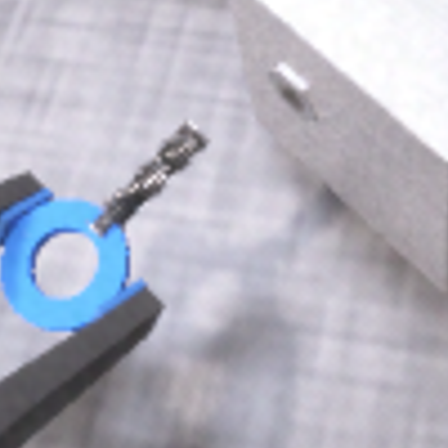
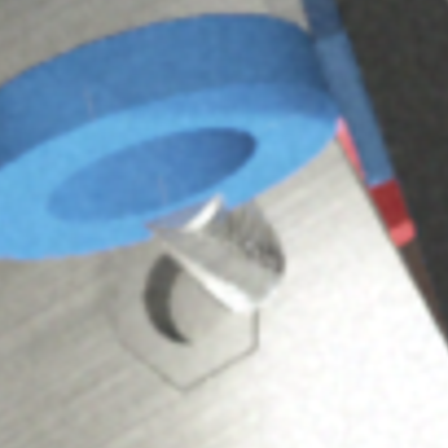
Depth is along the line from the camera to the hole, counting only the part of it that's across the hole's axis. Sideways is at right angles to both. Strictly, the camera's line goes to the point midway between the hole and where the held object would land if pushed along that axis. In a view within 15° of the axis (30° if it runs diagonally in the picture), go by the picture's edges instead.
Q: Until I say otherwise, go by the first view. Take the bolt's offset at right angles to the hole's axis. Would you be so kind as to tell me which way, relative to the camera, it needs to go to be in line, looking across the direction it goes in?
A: Toward the camera
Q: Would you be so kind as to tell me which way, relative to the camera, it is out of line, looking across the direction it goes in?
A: Away from the camera
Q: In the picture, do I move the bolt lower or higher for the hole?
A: Move it lower in the picture.
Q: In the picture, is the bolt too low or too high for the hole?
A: It's too high in the picture.
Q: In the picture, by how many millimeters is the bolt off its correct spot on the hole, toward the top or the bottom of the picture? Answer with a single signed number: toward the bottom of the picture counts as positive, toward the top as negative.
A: -7.6 mm
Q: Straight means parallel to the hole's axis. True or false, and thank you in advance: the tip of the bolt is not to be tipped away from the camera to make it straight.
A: False
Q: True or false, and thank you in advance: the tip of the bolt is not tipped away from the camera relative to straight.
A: True
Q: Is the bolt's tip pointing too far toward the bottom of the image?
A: No
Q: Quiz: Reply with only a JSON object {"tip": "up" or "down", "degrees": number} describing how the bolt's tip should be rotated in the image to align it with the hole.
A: {"tip": "down", "degrees": 5}
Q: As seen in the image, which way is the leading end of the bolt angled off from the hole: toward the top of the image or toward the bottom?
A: top
